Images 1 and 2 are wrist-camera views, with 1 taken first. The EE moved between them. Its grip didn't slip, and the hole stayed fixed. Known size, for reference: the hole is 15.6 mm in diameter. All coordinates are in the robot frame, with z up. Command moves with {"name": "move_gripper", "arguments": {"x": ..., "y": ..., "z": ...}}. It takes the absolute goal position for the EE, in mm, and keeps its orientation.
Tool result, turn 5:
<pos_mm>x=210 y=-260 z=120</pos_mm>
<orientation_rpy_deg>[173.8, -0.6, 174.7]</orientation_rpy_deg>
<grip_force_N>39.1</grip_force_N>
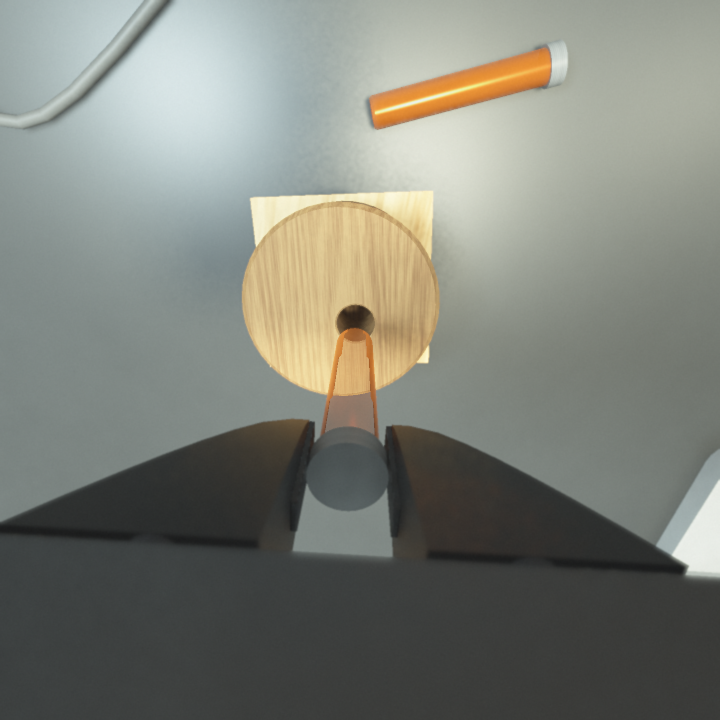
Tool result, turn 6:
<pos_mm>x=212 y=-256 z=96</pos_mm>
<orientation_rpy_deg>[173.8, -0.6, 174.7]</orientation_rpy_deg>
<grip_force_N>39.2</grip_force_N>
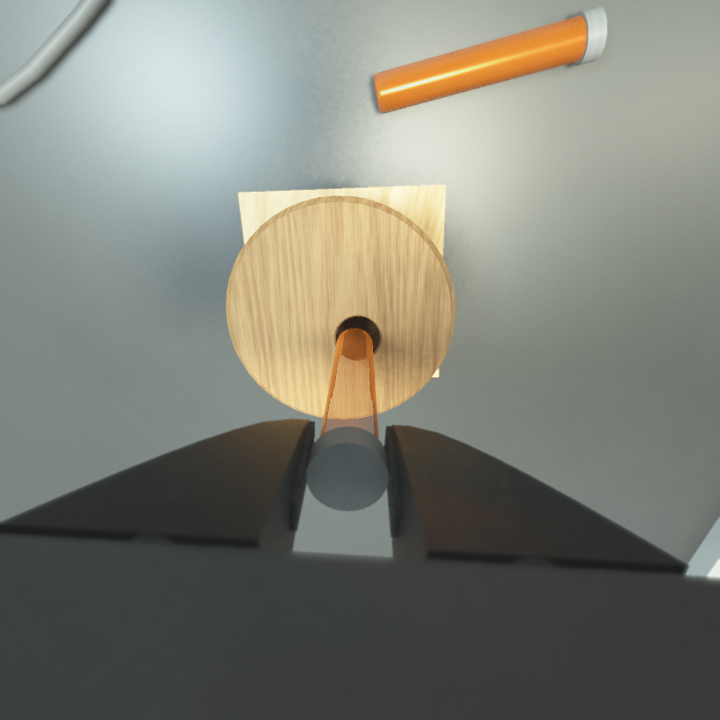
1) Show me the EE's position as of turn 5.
x=210 y=-260 z=120
